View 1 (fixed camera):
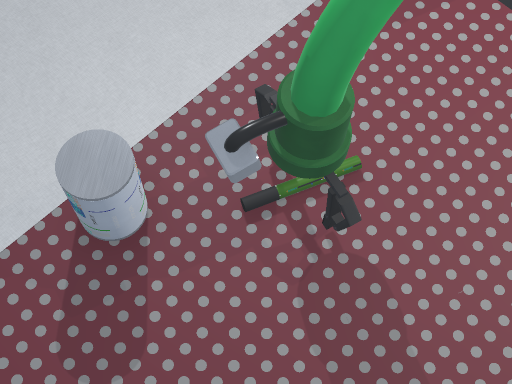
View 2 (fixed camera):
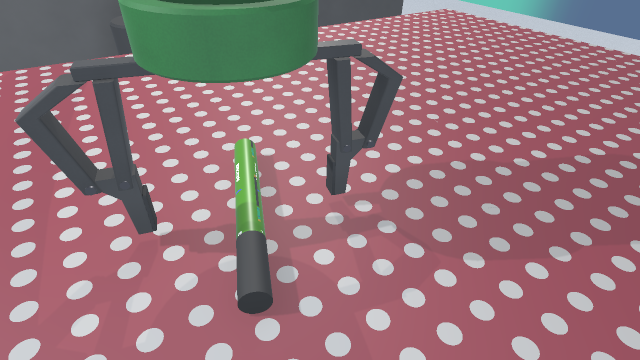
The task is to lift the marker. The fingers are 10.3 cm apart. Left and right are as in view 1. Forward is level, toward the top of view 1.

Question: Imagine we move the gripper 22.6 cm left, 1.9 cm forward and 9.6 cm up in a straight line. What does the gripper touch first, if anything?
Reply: The can
